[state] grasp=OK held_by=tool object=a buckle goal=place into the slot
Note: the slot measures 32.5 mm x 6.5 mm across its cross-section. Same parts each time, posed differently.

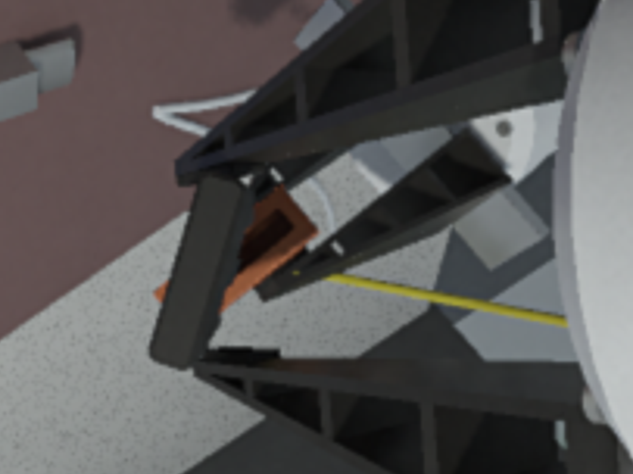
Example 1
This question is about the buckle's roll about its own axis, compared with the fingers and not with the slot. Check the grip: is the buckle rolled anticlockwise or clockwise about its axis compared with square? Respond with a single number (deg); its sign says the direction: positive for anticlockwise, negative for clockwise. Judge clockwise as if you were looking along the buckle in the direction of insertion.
-22.2
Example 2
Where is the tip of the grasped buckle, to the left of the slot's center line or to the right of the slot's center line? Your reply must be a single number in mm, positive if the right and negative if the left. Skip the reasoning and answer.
-1.7
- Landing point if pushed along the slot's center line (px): (226, 268)

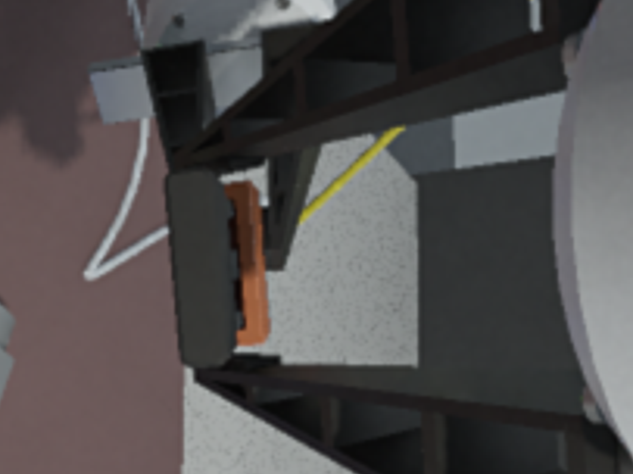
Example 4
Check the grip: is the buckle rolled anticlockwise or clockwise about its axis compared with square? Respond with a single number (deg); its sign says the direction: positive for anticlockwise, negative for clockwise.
0.0
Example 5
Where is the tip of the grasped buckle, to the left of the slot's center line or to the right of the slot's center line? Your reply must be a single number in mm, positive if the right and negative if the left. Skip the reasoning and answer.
0.0
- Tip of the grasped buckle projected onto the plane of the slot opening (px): (227, 265)
